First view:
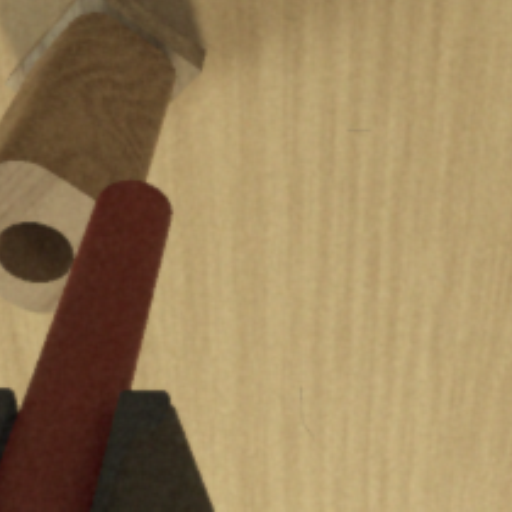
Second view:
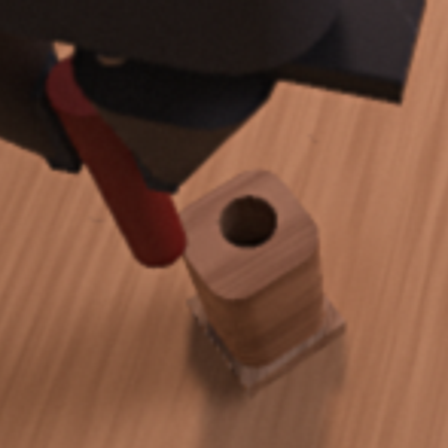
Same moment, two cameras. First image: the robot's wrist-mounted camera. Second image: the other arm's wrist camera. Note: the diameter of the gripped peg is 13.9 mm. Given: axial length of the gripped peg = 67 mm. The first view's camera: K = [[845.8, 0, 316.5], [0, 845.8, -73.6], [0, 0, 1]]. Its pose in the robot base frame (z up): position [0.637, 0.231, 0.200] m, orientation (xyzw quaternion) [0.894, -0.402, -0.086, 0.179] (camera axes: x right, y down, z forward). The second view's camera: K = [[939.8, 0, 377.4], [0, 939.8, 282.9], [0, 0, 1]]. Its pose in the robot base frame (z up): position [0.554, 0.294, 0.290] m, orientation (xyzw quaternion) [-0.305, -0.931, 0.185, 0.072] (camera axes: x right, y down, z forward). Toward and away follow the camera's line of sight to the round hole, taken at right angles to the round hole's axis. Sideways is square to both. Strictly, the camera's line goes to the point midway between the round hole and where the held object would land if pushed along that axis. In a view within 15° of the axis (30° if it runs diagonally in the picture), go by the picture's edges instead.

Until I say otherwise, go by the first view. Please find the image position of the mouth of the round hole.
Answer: x=34, y=252
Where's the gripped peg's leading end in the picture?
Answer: x=133, y=210
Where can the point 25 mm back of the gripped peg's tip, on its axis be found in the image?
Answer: x=99, y=325
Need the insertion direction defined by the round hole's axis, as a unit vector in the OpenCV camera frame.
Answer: [0.01, -0.39, 0.92]
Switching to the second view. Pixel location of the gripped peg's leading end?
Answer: x=158, y=242
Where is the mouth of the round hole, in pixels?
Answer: x=248, y=221
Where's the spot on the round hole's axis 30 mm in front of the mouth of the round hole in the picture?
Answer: x=233, y=160
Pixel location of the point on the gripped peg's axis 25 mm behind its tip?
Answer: x=136, y=194
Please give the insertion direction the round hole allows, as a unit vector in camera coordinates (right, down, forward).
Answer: [-0.02, 0.39, 0.92]
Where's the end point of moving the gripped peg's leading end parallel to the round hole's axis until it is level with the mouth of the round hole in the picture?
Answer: x=159, y=244
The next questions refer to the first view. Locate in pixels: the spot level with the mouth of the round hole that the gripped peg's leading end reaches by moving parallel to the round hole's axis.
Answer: x=134, y=207
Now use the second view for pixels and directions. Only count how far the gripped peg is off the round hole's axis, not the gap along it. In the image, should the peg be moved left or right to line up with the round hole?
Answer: Right
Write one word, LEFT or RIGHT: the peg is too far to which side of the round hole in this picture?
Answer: LEFT
